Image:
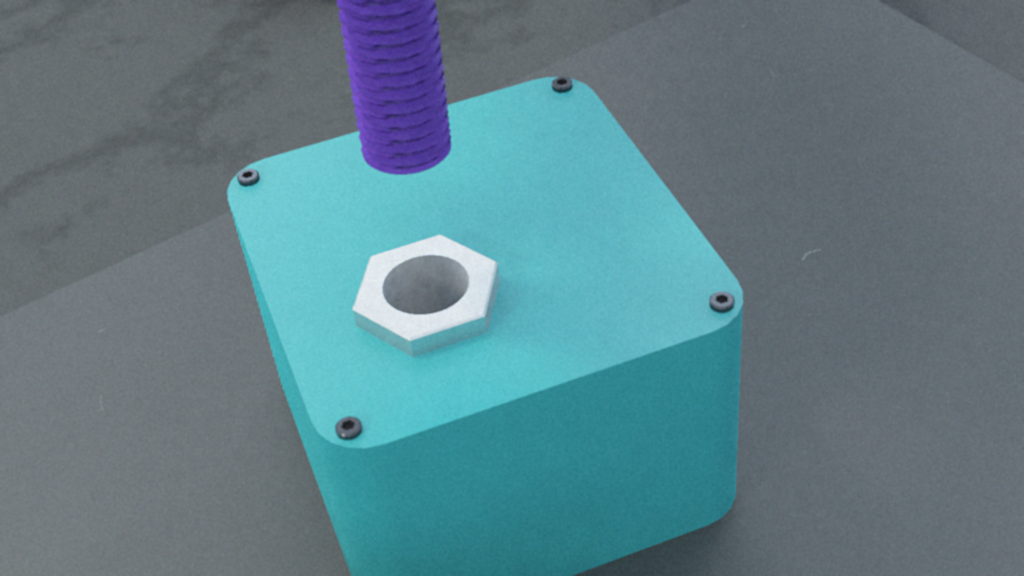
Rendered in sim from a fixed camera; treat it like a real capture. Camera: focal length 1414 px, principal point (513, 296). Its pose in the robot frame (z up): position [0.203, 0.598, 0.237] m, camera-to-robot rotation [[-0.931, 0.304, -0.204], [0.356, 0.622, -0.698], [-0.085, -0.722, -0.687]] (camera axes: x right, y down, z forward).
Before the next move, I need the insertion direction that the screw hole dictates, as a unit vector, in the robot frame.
[0.00, 0.00, -1.00]

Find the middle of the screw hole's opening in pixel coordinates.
(425, 284)

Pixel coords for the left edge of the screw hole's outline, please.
(382, 291)

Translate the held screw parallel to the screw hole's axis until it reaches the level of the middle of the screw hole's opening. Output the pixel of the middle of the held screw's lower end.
(429, 277)

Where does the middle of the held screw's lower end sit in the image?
(407, 150)

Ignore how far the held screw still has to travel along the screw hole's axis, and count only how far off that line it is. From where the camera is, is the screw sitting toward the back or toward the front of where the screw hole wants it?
back

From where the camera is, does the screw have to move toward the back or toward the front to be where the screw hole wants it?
front

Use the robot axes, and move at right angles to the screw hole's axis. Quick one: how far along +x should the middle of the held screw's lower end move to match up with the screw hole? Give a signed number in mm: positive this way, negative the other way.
1

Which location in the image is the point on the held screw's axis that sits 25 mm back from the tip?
(389, 20)

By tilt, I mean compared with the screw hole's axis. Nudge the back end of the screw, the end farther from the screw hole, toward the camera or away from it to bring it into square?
Toward the camera

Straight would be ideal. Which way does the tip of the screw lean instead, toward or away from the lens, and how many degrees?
Toward the lens, 3°

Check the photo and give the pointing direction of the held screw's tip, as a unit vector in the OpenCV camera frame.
[0.06, 0.76, 0.64]

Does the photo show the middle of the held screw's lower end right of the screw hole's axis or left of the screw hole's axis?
right

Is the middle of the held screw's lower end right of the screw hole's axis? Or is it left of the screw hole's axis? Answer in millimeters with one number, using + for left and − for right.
-1

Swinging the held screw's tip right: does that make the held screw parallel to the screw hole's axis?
yes

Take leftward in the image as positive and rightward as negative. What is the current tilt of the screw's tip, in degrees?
2°

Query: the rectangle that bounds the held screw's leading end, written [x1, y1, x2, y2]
[365, 126, 449, 175]

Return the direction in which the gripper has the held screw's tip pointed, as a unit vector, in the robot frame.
[0.04, 0.05, -1.00]
